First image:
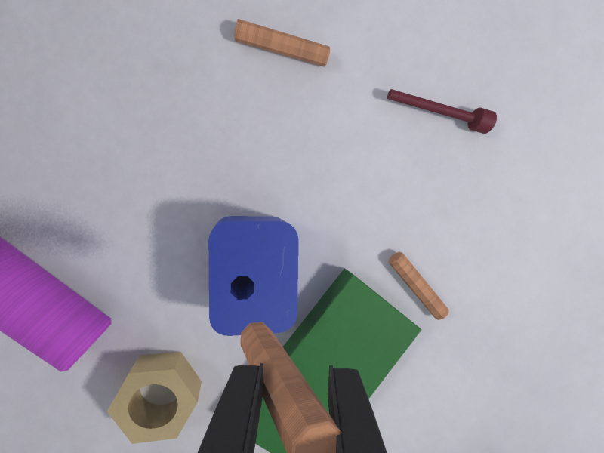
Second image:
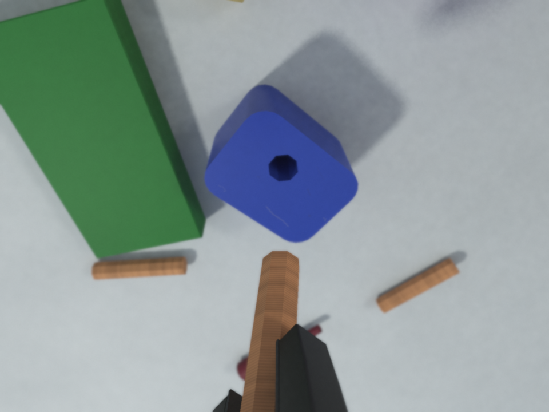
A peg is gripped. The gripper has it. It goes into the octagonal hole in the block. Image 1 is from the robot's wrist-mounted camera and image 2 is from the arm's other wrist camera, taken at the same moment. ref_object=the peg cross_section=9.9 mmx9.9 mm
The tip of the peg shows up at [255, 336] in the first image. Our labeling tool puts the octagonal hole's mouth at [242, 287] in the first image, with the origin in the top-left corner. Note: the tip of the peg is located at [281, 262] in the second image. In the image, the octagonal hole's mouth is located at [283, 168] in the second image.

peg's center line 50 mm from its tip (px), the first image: [315, 444]
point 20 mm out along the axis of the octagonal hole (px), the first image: [243, 300]
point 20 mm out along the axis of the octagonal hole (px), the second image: [286, 194]
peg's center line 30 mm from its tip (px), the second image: [271, 367]
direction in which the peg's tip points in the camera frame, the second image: [0.09, -0.64, 0.76]
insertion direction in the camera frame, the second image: [-0.03, -0.54, 0.84]
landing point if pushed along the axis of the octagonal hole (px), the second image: [274, 172]
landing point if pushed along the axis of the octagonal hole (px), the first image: [250, 290]
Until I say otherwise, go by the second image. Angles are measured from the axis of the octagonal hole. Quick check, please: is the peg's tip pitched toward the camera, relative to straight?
Yes
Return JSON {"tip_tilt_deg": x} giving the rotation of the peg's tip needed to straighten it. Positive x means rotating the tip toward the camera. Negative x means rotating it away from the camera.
{"tip_tilt_deg": -7}
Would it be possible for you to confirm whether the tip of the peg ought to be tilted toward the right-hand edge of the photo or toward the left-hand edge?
It ought to be tilted toward the left-hand edge.
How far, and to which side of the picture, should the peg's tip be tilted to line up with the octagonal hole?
7° to the left
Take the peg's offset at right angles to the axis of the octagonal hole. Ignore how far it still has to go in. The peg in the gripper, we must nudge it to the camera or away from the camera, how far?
To the camera, 1.6 mm.
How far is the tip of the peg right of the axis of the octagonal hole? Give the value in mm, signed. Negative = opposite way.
-3.5
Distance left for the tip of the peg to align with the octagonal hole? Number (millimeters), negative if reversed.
-3.5
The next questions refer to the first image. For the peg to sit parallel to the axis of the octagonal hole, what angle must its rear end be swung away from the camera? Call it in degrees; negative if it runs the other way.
-1
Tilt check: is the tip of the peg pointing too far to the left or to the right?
left
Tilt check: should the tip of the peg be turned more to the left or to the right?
right
